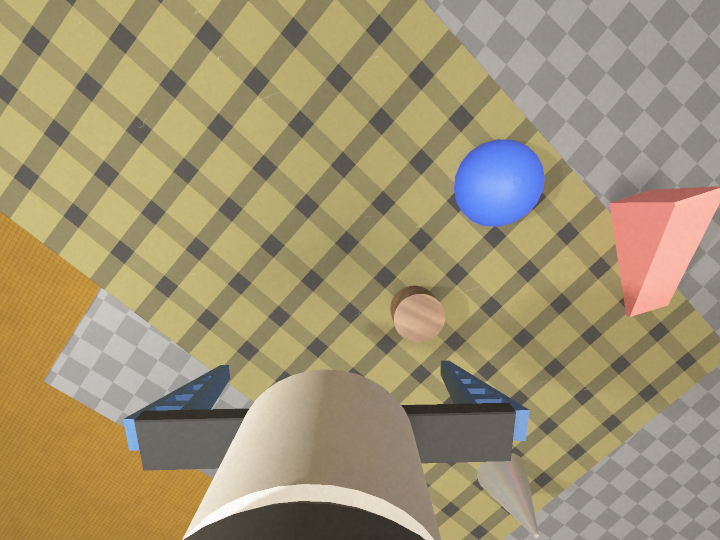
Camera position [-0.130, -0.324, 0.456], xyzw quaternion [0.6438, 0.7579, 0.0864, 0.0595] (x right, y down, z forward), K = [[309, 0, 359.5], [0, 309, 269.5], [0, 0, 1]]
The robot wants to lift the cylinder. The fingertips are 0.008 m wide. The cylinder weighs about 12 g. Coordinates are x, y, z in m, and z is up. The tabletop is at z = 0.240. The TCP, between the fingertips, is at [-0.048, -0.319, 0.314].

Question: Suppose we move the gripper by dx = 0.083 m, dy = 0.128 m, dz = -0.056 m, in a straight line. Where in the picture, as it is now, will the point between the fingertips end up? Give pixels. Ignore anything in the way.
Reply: [491, 453]

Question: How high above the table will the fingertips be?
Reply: 0.018 m

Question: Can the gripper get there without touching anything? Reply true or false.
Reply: true
